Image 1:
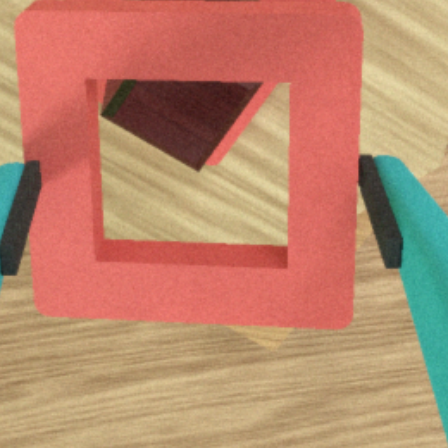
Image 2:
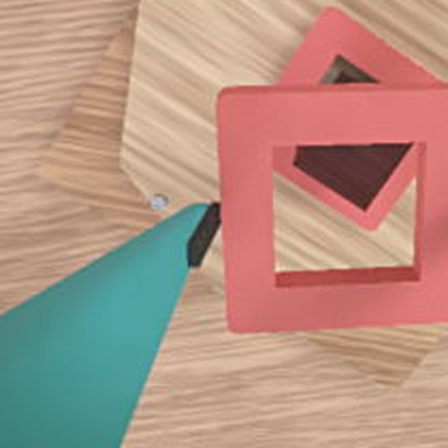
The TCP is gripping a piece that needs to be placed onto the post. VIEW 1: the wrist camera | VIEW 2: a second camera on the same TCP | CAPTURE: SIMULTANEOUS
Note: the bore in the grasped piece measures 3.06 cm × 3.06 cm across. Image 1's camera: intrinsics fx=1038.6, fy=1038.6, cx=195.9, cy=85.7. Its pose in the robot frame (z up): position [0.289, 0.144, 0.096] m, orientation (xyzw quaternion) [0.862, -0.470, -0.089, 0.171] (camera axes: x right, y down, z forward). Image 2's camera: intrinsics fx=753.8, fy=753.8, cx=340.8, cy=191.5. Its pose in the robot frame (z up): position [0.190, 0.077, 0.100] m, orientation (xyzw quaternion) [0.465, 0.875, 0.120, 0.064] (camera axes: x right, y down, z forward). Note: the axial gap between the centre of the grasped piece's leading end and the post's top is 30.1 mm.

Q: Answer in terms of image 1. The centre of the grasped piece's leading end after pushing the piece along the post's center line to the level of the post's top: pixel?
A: [193, 85]

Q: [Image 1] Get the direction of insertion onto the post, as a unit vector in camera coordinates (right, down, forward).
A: [-0.01, -0.38, 0.93]

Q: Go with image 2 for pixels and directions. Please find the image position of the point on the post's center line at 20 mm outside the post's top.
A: [355, 174]

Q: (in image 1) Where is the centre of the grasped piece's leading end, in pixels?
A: [194, 156]

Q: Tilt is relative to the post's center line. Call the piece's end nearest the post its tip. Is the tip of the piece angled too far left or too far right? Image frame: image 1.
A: Too far right

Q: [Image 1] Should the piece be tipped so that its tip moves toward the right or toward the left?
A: Its tip should move toward the left.

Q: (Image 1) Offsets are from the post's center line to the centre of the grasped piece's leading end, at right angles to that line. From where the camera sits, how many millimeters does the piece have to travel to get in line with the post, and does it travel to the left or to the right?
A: 2 mm, to the left

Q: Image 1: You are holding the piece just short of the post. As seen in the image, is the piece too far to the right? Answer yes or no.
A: Yes

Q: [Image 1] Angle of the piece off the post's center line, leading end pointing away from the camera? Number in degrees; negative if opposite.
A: 4

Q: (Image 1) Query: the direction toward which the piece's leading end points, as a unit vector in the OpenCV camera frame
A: [0.11, -0.31, 0.94]

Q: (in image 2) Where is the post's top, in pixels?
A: [353, 155]

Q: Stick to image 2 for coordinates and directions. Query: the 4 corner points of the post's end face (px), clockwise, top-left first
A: [343, 103], [405, 145], [363, 204], [302, 164]

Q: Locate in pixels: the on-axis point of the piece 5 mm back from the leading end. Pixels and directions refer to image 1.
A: [190, 168]

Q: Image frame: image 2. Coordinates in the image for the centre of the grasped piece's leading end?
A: [344, 203]

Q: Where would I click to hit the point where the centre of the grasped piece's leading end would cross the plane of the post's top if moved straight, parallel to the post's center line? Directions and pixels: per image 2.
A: [344, 169]

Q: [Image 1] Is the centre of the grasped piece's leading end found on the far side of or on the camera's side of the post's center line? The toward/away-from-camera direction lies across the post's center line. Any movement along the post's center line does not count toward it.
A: camera's side

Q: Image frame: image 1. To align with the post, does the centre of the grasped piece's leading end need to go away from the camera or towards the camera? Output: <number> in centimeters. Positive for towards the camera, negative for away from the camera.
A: -0.4

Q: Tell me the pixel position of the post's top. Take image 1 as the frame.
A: [181, 103]

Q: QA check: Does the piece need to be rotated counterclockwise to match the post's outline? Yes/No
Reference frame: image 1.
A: No

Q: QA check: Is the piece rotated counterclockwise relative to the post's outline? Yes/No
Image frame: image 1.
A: Yes

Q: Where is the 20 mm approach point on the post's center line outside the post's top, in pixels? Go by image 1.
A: [180, 149]

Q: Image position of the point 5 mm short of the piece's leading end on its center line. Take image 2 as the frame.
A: [347, 211]
